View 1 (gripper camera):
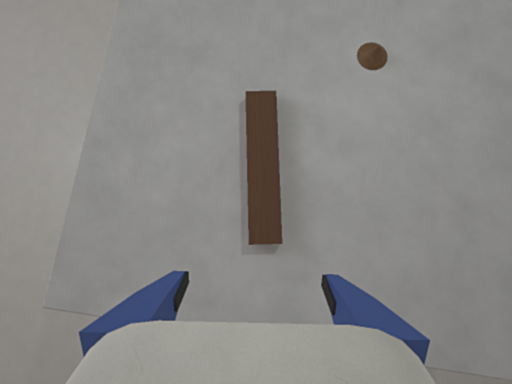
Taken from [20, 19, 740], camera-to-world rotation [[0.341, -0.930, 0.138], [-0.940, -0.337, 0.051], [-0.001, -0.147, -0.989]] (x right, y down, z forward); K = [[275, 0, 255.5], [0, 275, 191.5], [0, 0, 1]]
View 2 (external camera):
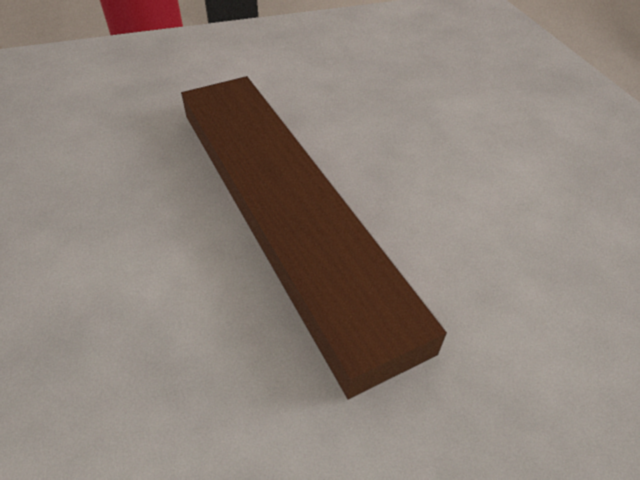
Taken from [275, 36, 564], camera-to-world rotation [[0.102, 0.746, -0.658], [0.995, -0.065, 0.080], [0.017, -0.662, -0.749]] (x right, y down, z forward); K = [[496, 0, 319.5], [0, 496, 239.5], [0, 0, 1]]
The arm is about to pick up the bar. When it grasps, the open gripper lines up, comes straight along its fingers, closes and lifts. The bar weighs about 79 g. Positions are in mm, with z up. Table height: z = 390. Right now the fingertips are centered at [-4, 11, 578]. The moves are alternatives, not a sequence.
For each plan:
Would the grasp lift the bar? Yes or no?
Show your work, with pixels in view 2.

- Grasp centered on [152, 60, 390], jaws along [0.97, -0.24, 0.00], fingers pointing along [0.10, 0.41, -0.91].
Open fingertips: [328, 369] and [348, 227]
Their height above the table: 0 mm
Way in: a finger hits the bar at [326, 198].
Answer: No

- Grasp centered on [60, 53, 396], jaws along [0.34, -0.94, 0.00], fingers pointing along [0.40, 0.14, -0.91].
Open fingertips: [239, 164] and [365, 128]
Their height above the table: 6 mm
Way in: a finger hits the bar at [230, 138].
Answer: No

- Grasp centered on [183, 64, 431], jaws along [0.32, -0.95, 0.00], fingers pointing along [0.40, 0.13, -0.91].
Open fingertips: [259, 334] and [463, 258]
Their height above the table: 41 mm
Way in: clear.
Between the pads: nothing. They close 25 mm short of it.
Answer: No
